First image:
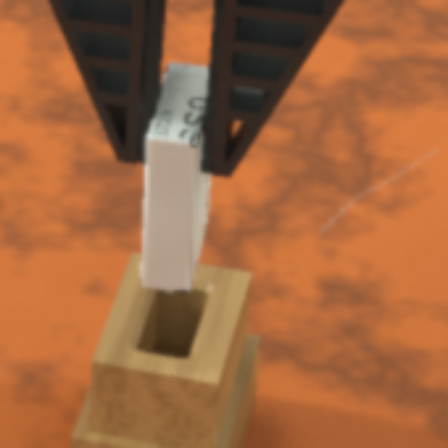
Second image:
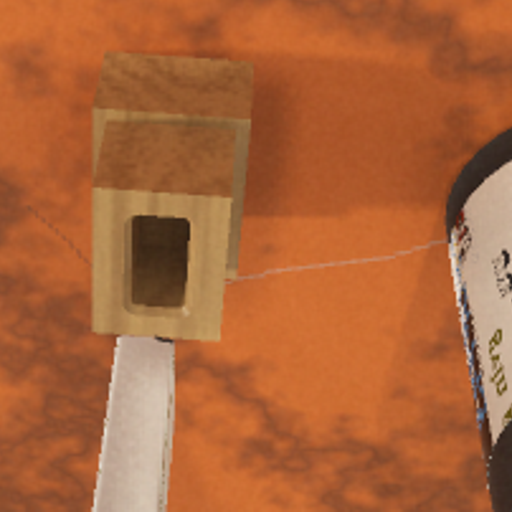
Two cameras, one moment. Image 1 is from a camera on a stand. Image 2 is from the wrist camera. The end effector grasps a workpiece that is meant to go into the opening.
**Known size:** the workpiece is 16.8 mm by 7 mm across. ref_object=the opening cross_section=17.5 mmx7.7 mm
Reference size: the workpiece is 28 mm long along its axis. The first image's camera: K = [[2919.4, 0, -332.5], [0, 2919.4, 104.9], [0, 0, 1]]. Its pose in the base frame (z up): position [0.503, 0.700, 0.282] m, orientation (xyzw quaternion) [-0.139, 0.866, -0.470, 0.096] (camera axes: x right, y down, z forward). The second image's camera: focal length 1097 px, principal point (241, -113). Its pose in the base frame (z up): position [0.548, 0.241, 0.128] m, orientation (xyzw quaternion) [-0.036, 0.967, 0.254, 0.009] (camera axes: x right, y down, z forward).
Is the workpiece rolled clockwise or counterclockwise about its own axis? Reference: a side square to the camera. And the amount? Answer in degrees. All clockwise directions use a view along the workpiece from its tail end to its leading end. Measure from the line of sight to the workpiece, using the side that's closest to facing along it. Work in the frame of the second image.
Counterclockwise, 5°

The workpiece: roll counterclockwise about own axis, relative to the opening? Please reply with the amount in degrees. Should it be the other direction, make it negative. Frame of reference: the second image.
2

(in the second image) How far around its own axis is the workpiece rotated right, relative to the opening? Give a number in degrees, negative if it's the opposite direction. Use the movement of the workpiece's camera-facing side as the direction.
-2

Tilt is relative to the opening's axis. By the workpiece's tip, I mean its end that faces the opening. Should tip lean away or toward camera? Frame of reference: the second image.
away

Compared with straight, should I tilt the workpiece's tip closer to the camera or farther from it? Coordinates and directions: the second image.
Farther from the camera.
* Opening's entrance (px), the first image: (173, 316)
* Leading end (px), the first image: (174, 253)
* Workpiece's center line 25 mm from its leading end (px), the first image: (181, 116)
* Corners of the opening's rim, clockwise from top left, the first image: (159, 277), (211, 286), (188, 356), (134, 346)
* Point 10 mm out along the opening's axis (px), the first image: (177, 260)
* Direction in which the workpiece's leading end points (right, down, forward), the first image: [0.07, 0.77, 0.63]
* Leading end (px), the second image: (147, 371)
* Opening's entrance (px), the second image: (158, 268)
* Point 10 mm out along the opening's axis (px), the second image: (151, 331)
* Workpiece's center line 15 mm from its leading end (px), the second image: (133, 495)
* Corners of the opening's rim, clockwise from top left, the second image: (131, 219), (190, 223), (184, 314), (129, 310)
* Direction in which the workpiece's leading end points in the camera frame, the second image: [0.04, -0.59, 0.81]
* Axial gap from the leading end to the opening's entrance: 13.4 mm
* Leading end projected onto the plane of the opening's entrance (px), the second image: (158, 284)
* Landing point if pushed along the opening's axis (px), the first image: (169, 329)

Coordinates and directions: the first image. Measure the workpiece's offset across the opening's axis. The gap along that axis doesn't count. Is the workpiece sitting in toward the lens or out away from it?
in

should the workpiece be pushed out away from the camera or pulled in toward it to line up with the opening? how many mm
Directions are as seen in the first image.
pushed out away from the camera, 3.2 mm
